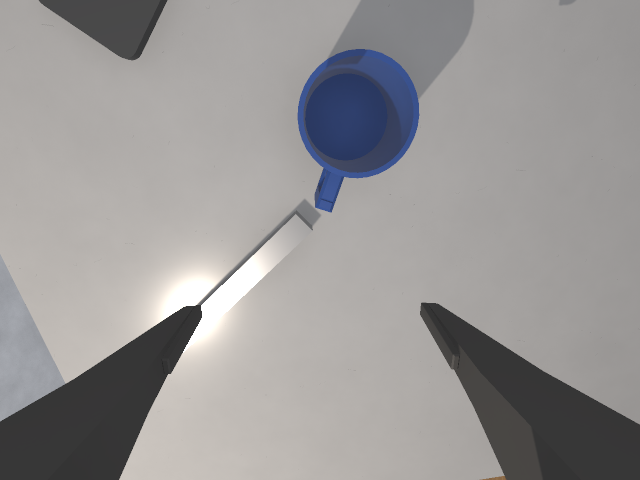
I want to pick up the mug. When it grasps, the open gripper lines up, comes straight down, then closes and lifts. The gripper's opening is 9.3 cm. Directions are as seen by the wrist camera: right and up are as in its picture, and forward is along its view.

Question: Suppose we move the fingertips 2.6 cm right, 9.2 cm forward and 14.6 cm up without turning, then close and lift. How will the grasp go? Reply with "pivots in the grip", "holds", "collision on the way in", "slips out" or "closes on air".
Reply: slips out

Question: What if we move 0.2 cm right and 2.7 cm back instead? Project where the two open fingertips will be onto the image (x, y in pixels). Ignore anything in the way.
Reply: (180, 326) and (446, 323)

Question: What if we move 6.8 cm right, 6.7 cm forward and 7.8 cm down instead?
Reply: (348, 416) and (499, 413)

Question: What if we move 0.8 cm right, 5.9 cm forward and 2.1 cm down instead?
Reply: (249, 326) and (406, 324)
